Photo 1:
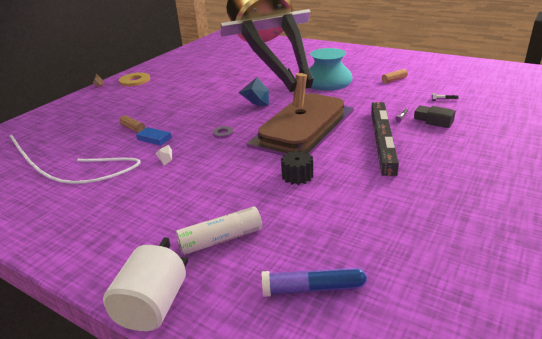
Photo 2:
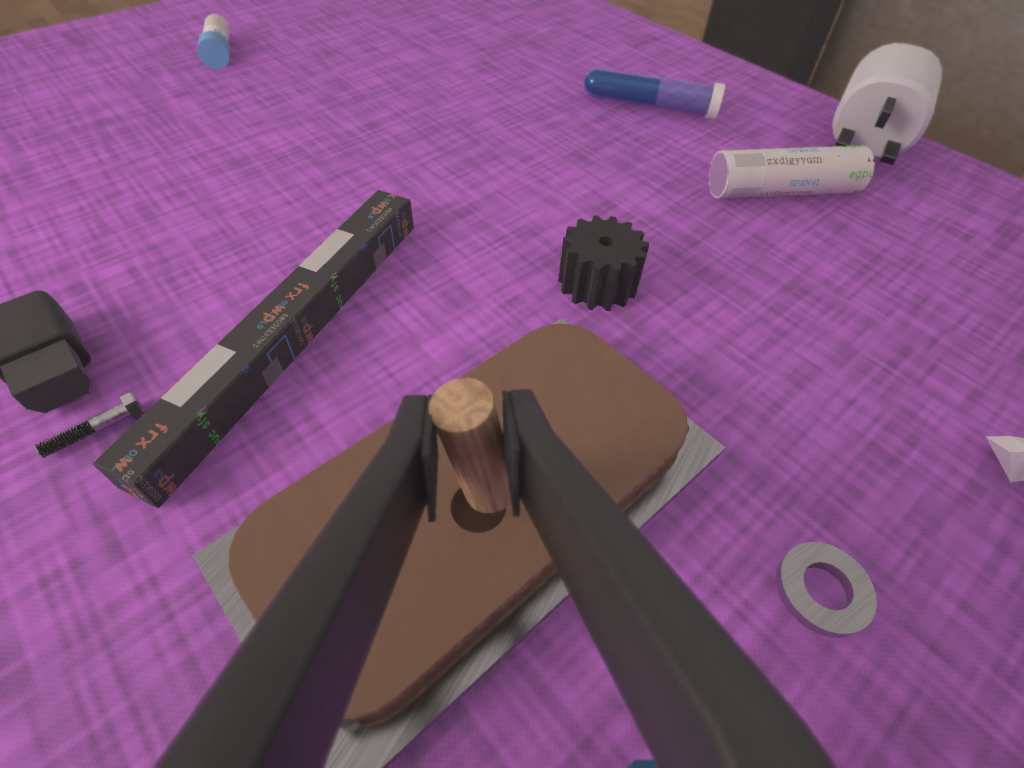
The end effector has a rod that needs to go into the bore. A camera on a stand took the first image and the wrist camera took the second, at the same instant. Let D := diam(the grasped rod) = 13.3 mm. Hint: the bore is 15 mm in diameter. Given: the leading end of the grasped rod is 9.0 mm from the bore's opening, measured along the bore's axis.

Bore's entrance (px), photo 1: [300, 111]
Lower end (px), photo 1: [297, 105]
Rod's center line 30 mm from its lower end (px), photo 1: [300, 81]
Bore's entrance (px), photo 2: [478, 506]
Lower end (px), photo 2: [490, 488]
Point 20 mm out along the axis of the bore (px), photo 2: [477, 468]
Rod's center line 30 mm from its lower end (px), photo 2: [468, 426]
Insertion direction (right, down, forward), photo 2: [-0.03, 0.62, 0.79]
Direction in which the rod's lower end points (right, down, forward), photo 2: [0.13, 0.59, 0.80]
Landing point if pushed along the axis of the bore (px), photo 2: [490, 504]
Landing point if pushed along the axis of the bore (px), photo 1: [297, 112]

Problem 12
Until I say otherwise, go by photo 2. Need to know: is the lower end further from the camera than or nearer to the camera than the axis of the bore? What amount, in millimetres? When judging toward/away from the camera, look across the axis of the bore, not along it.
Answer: Further, 0.3 mm

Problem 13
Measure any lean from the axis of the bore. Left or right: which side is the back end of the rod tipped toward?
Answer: Left

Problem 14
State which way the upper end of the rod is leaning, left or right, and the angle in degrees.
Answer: Left, 9 degrees

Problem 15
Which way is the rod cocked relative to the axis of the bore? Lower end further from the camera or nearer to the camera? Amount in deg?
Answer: Further, 1°

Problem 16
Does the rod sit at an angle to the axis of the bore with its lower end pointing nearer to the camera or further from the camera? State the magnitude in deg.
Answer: Further, 1°

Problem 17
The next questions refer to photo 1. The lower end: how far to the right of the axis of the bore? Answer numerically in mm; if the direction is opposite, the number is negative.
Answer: -2.9
